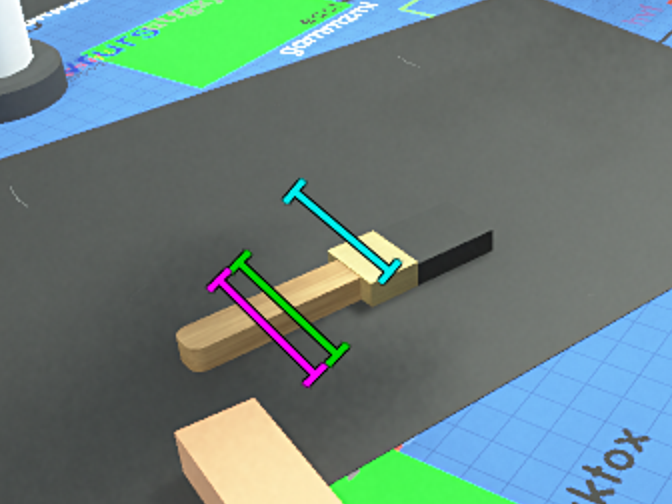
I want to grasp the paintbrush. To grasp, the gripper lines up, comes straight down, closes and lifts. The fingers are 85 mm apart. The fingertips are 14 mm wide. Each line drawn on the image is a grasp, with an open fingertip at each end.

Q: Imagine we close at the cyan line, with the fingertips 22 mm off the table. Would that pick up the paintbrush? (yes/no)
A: no
